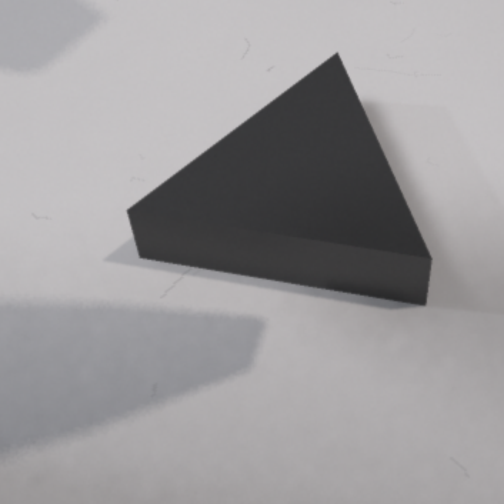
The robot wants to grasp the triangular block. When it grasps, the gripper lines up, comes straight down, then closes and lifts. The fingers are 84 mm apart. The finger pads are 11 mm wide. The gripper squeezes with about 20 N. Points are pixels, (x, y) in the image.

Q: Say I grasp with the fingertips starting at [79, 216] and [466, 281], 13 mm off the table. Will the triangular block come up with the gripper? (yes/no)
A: yes
